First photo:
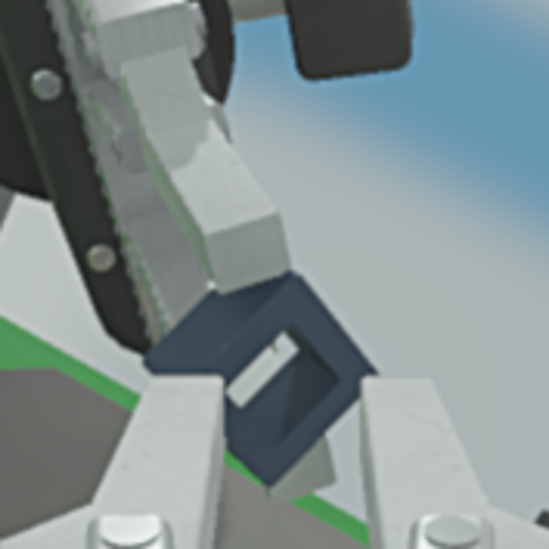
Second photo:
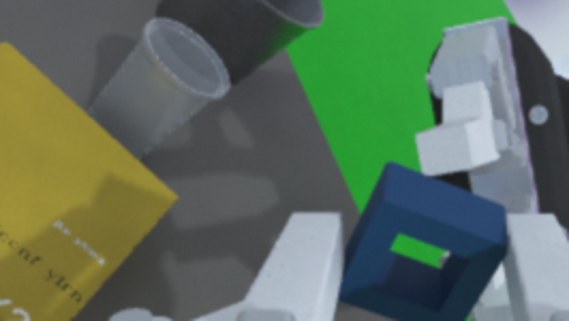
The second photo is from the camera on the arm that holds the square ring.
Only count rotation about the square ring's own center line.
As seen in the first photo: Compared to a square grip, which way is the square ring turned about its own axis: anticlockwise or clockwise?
anticlockwise
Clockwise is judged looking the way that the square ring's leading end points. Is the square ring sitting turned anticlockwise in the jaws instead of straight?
no
